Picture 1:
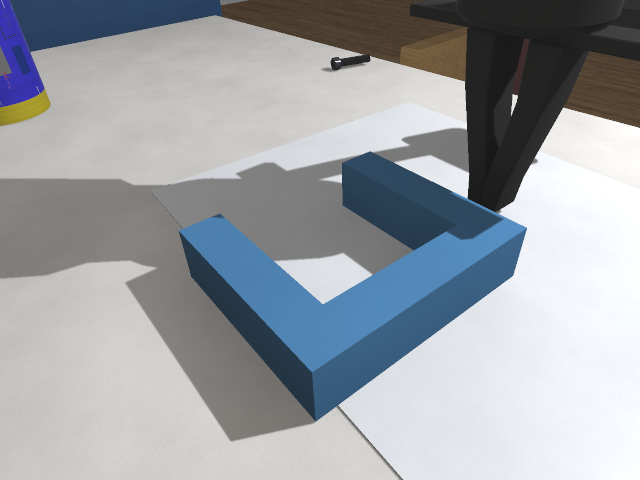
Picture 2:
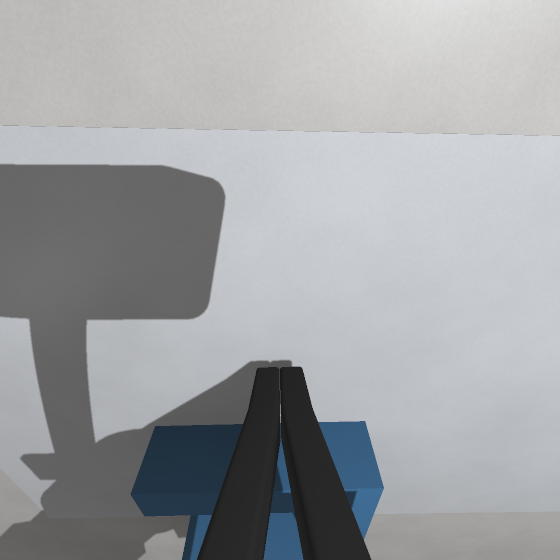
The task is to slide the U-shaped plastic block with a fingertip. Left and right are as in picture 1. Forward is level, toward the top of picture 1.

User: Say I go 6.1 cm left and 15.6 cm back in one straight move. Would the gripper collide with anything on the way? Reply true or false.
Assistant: true
